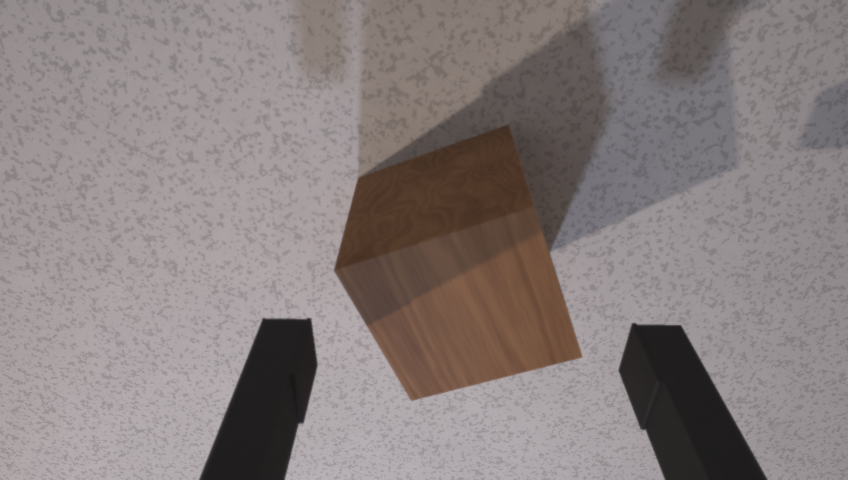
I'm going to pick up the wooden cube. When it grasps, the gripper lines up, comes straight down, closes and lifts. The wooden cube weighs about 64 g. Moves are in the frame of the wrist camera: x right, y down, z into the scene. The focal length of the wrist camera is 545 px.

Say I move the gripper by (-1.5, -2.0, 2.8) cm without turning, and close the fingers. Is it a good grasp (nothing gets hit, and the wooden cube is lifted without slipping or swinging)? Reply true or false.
false

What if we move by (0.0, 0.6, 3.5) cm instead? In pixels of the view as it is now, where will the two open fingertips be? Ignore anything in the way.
(338, 340) and (581, 344)

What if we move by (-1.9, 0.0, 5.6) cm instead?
(293, 311) and (509, 314)

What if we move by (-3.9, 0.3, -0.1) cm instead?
(147, 357) and (459, 362)
